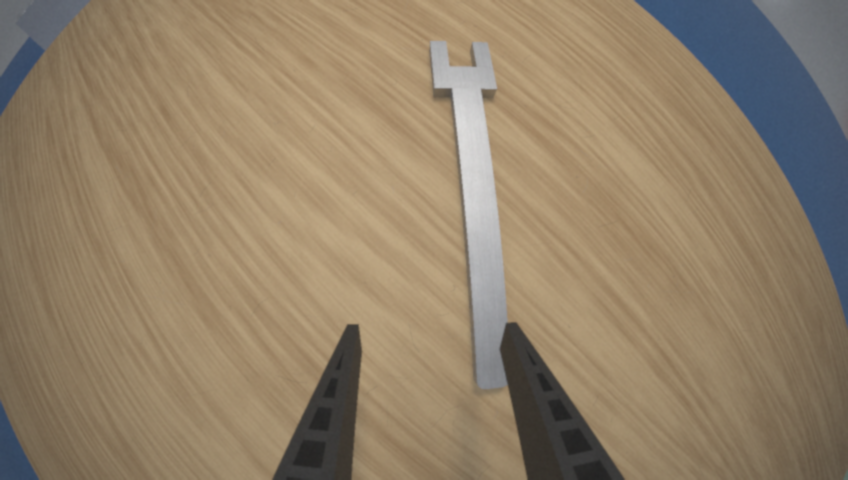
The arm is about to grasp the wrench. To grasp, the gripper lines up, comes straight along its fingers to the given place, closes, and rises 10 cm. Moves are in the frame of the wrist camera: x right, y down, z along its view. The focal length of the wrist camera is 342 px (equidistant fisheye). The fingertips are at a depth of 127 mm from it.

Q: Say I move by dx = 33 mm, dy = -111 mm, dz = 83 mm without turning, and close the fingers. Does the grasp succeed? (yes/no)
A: yes

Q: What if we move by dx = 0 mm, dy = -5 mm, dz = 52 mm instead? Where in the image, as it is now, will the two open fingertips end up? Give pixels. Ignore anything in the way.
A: (378, 301) and (481, 301)

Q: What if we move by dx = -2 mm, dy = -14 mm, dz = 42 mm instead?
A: (371, 287) and (481, 287)
